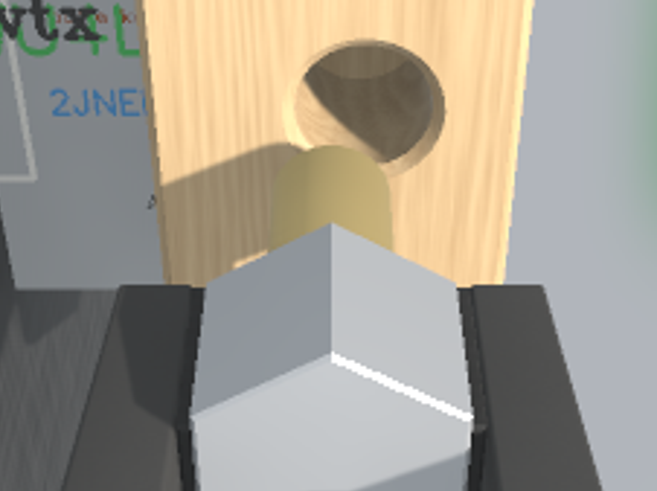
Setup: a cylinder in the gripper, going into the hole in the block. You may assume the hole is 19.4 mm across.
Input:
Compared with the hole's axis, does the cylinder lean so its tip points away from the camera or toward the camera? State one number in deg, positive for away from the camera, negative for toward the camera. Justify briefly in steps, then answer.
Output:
Tip at (331, 197)
50 mm back along its center line: (331, 439)
If it were straight, that would be at (331, 450)
The difference has a component of 11.4 px toward the camera
At about 6.44 px/mm, that's 11.4 / 6.44 = 1.8 mm
Its tail end leans asin(1.8 / 50) = 2° that way, so its tip points away from the camera
=> 2
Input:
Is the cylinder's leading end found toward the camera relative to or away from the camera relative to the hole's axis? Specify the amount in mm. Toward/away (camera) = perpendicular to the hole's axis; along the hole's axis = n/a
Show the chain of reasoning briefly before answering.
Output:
Tip at (331, 197), hole at (363, 113)
Gap along the axis ≈ 6.2 mm
Pushed straight in, it lands at (331, 172)
Its miss has a component of 58.6 px away from the camera
Scale that way ≈ 6.12 px/mm
Offset = 58.6 / 6.12 = 9.6 mm
=> Away, 9.6 mm
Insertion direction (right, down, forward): [0.00, -0.65, 0.76]
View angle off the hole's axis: 31°
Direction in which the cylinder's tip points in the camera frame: [0.00, -0.63, 0.78]
